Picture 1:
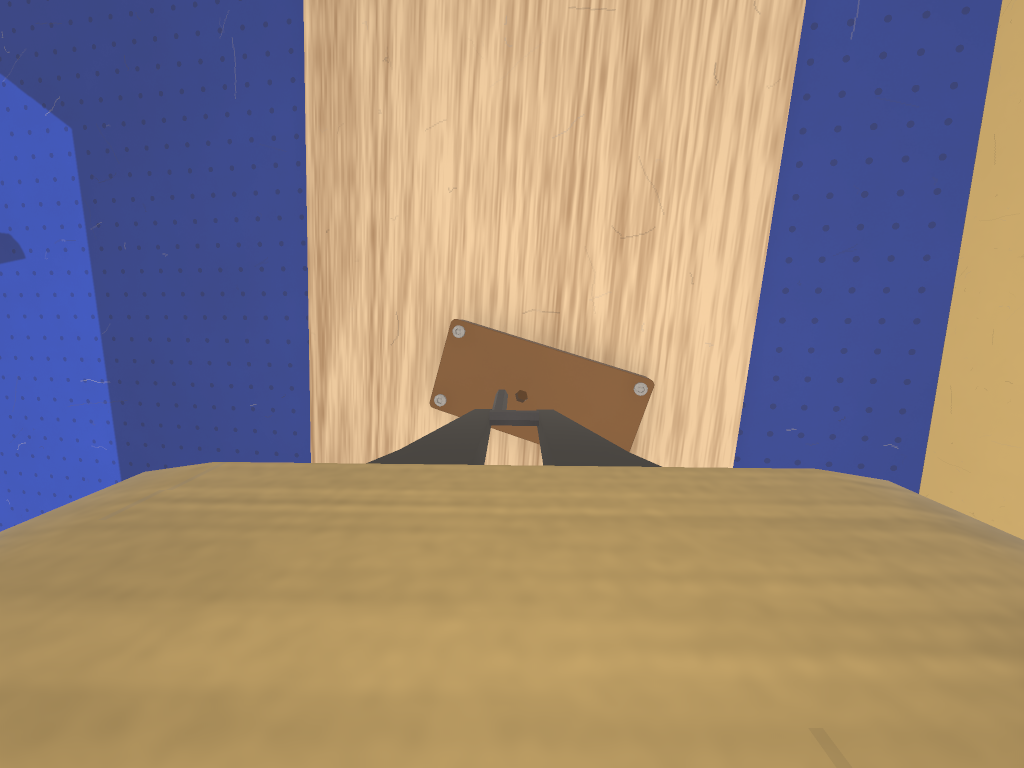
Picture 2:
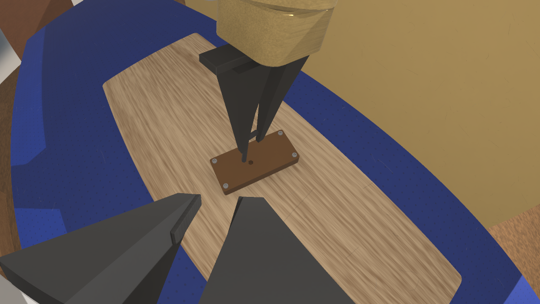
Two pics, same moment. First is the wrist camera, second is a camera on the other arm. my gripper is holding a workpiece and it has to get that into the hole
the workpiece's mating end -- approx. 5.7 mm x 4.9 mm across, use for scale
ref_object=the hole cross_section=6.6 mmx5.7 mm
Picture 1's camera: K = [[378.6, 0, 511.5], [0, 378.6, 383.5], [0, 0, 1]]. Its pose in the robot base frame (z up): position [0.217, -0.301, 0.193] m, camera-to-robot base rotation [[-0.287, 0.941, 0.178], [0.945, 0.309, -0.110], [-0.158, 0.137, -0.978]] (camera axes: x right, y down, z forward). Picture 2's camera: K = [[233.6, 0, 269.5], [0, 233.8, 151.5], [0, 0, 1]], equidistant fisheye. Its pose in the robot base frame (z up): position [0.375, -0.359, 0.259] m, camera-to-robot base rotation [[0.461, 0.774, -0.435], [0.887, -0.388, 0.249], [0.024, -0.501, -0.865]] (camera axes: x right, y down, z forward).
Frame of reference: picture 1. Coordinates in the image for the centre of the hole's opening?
[521, 396]
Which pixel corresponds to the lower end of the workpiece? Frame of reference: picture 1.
[501, 394]
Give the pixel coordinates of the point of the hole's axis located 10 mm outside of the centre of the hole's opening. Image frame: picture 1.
[518, 400]
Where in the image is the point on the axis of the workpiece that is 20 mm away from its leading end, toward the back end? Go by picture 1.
[500, 404]
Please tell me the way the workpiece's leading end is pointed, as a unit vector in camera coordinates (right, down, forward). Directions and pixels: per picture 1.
[0.01, -0.17, 0.98]
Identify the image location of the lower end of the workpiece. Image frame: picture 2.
[243, 160]
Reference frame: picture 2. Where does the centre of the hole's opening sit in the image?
[250, 162]
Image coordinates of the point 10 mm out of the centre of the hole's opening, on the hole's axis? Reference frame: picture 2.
[250, 158]
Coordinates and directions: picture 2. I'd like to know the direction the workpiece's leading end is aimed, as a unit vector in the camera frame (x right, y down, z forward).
[-0.16, 0.56, 0.81]
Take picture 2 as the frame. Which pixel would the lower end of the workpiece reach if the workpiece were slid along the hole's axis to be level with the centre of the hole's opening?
[244, 165]
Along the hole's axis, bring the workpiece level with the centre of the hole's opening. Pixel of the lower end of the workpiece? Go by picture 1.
[506, 390]
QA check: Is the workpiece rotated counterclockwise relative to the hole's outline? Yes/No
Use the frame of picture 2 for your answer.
Yes
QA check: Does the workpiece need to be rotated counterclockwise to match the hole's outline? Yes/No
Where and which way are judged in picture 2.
No
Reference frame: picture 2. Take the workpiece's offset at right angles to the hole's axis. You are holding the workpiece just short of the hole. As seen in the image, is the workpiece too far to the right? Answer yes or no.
No
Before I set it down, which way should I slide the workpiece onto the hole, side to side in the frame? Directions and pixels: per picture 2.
Right
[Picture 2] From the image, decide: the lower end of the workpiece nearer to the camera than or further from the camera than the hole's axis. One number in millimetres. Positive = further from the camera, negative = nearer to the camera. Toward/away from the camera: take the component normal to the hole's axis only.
-2
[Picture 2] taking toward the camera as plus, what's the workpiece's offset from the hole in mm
+2 mm
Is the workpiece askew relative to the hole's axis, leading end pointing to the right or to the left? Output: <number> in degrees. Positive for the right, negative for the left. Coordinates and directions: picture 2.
-8
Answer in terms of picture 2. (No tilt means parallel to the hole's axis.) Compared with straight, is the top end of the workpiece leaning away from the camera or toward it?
Away
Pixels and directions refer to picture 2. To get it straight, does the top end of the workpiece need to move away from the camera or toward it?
Toward
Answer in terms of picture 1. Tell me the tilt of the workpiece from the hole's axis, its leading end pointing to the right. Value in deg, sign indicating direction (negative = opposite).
-9
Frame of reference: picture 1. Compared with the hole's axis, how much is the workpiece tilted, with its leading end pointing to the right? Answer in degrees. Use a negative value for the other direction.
-9
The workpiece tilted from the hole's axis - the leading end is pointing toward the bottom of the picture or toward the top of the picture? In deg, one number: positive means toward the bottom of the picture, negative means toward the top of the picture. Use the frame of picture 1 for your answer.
-2
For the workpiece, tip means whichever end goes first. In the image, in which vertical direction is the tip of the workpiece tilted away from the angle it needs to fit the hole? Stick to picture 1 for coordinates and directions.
Up
